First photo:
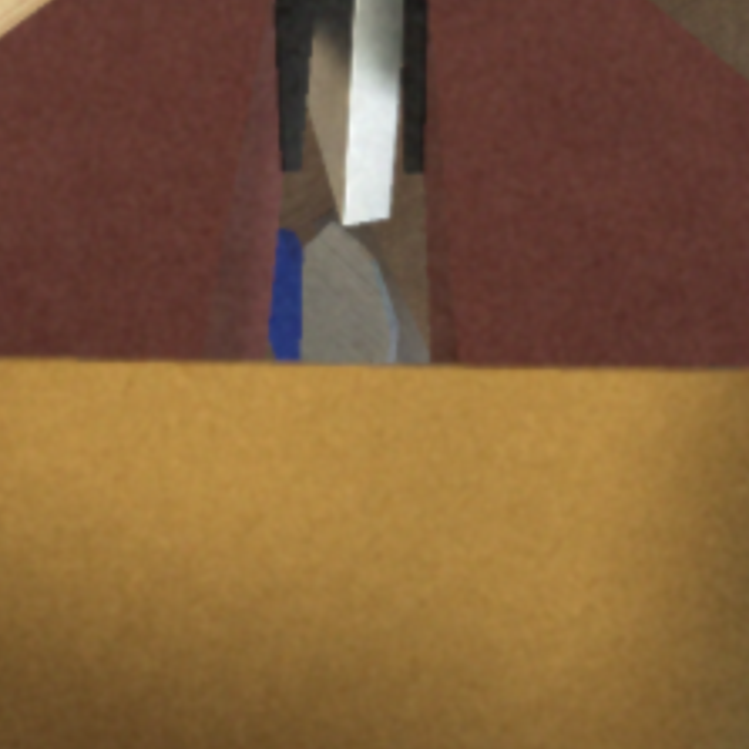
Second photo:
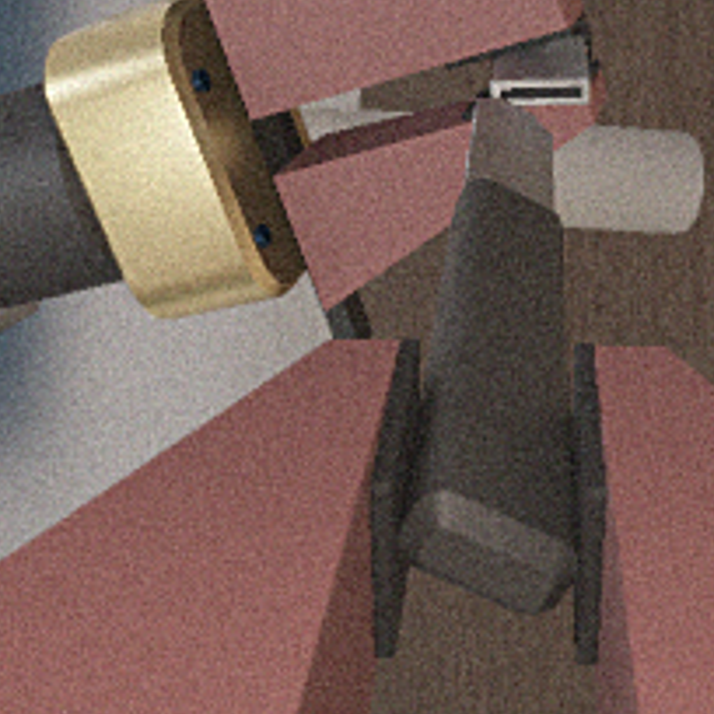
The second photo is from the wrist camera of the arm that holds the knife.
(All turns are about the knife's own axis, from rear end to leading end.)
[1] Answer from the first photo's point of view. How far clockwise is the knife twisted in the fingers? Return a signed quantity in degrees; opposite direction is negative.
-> -26
